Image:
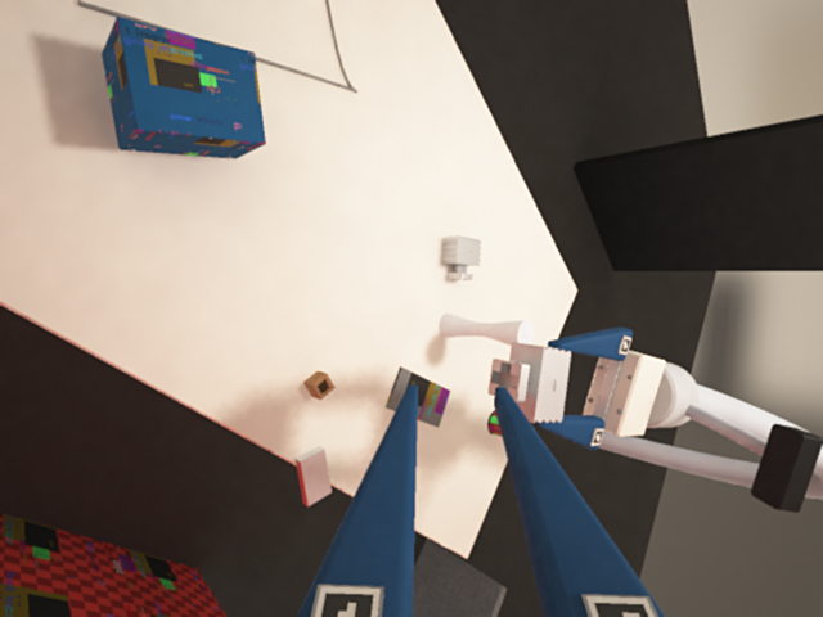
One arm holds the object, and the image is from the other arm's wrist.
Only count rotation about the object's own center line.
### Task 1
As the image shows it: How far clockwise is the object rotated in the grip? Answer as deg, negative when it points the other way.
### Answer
-9

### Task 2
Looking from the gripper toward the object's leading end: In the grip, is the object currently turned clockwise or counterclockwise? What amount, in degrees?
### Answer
9° clockwise
